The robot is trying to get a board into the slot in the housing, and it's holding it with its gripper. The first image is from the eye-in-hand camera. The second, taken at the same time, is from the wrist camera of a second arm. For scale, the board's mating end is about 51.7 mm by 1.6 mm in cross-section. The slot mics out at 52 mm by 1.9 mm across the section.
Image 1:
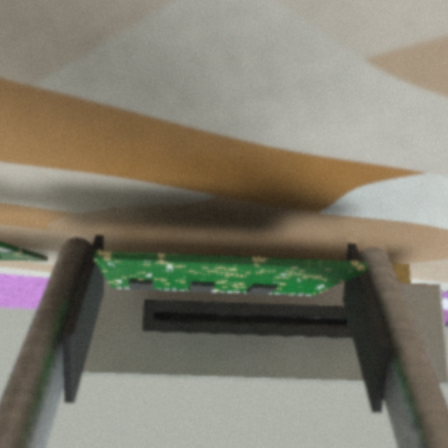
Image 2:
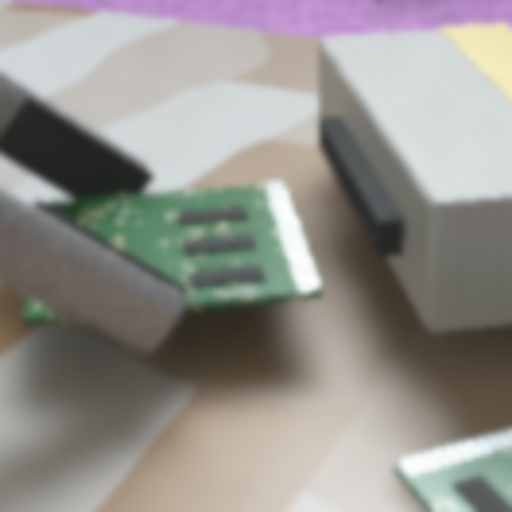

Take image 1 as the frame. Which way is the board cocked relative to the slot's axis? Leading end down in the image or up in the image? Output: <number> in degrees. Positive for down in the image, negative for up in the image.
0.9
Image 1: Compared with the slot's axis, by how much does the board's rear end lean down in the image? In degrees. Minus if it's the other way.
-0.9
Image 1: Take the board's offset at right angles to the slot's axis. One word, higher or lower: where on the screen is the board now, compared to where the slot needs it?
higher
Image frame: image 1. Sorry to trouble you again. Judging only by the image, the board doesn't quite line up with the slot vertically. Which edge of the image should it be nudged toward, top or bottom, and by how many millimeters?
Bottom, 6.6 mm
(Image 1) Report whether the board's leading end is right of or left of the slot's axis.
left
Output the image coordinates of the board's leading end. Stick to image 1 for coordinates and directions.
(213, 288)
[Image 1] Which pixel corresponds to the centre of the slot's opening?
(251, 318)
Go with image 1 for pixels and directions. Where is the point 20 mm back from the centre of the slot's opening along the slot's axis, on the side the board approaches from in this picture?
(258, 315)
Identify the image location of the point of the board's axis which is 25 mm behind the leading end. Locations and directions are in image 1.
(220, 277)
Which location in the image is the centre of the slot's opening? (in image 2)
(346, 181)
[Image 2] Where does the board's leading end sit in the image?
(301, 234)
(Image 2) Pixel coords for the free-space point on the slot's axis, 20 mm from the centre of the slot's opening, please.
(252, 188)
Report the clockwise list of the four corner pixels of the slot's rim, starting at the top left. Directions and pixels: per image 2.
(321, 133), (375, 228), (374, 237), (321, 141)
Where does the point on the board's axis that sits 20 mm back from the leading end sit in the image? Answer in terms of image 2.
(203, 243)
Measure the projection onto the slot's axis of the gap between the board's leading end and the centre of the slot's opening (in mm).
11.7 mm
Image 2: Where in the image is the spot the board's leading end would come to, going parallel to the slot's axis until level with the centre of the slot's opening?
(357, 230)
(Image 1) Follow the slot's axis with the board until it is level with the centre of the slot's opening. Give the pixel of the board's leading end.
(211, 292)
